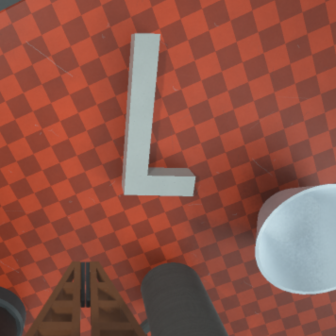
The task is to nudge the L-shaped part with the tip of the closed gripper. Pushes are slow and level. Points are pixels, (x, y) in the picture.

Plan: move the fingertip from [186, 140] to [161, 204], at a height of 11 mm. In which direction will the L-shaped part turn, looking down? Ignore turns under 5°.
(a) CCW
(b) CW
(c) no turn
b
